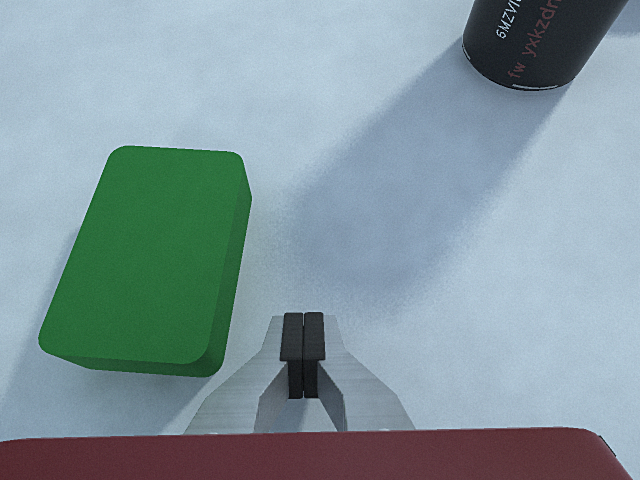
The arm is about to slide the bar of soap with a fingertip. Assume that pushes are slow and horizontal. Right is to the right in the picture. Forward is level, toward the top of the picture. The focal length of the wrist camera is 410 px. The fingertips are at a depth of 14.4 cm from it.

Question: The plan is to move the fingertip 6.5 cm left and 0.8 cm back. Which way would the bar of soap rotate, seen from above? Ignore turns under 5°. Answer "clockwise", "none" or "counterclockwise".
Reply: clockwise

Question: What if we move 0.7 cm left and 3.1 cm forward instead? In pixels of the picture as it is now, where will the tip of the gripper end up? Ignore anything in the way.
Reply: [286, 251]

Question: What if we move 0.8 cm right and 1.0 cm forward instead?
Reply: [327, 302]
